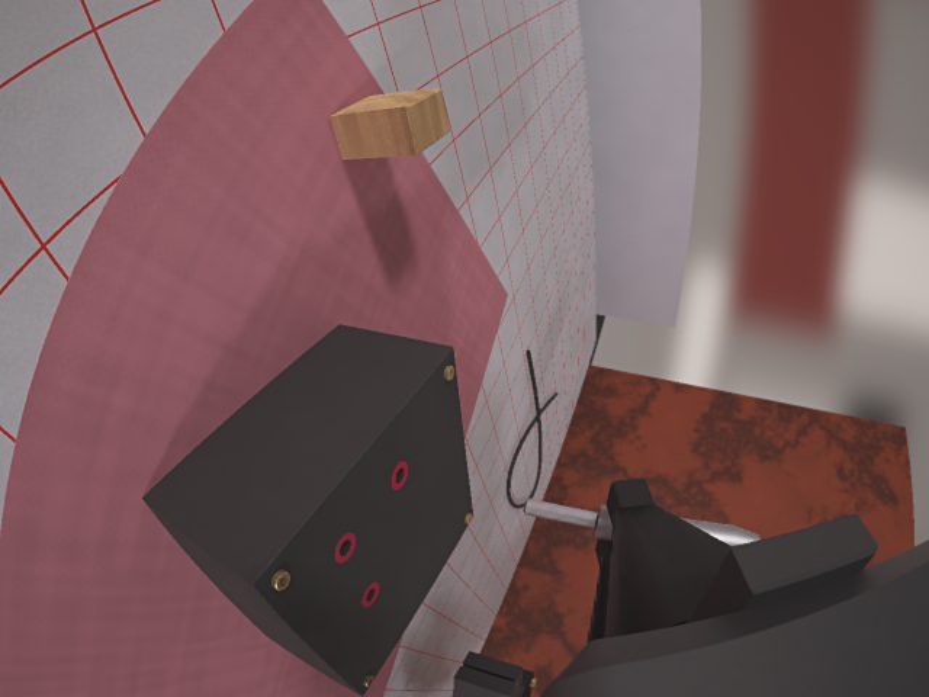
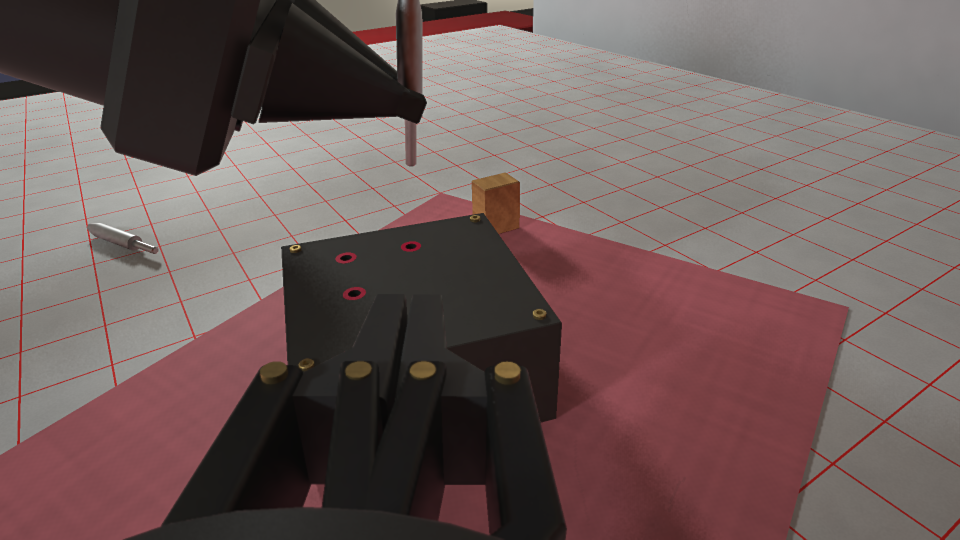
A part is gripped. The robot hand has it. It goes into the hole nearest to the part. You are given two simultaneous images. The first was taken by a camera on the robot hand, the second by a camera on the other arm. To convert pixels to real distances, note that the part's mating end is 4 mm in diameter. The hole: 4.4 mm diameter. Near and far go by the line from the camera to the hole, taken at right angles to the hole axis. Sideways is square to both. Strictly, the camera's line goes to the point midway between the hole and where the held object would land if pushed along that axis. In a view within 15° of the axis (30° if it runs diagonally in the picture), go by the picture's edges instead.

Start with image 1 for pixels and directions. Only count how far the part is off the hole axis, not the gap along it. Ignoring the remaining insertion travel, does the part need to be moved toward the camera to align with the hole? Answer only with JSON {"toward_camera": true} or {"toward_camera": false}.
{"toward_camera": true}

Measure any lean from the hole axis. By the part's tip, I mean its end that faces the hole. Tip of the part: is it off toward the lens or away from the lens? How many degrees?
Toward the lens, 3°

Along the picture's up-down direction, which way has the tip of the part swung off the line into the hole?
Downward

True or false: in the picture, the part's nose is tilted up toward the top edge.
False

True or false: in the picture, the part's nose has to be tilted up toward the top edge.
True

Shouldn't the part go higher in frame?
No
